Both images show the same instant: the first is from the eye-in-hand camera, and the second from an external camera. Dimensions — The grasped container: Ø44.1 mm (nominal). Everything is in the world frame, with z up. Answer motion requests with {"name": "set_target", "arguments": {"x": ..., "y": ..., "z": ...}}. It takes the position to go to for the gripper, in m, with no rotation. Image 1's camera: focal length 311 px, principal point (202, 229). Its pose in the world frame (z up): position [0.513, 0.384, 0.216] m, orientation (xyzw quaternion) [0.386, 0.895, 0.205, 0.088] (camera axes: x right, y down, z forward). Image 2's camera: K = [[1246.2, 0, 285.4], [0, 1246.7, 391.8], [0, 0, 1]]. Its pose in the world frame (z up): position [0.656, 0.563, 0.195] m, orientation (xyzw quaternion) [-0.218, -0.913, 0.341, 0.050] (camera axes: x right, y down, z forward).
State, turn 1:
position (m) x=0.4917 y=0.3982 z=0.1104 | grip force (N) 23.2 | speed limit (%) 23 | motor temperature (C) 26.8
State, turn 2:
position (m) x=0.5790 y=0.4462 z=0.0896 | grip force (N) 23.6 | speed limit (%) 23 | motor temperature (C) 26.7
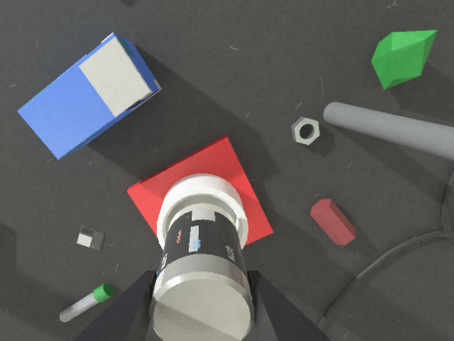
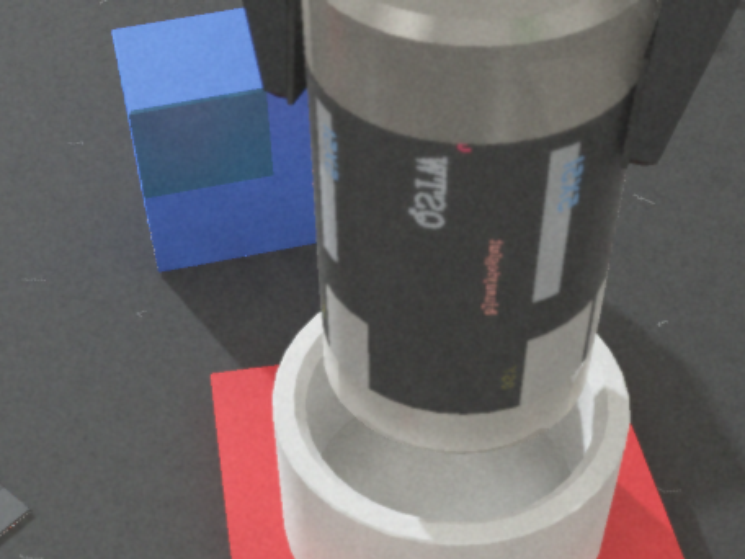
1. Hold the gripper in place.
{"name": "set_target", "arguments": {"x": 0.5790, "y": 0.4462, "z": 0.0896}}
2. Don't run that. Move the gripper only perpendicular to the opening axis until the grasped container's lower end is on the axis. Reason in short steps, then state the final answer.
Now at x=0.5790 y=0.4462 z=0.0896
Move by x=0.0015 y=0.0012 z=0.0000
x: 0.5790 + 0.0015 = 0.5805
y: 0.4462 + 0.0012 = 0.4474
z: 0.0896 + 0.0000 = 0.0896
So: {"name": "set_target", "arguments": {"x": 0.5805, "y": 0.4474, "z": 0.0896}}
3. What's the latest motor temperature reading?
26.7 C
